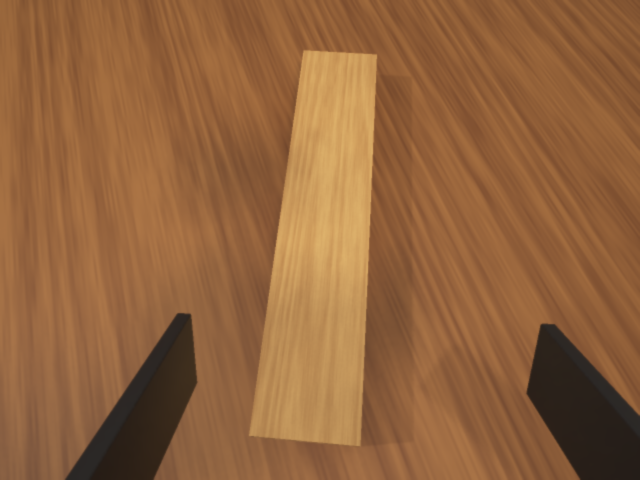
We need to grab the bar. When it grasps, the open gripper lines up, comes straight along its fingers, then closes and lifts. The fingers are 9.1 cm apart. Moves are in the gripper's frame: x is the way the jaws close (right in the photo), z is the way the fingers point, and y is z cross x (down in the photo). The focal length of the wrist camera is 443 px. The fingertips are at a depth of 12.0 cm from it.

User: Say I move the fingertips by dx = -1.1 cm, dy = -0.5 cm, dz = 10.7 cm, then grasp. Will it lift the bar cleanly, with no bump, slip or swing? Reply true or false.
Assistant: true
